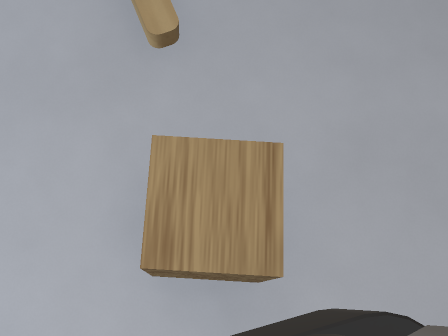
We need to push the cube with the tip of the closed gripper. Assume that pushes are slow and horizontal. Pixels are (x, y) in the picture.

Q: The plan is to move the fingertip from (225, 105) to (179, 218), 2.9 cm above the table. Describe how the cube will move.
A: It slides, and turns counterclockwise by about 25° (seen from above).
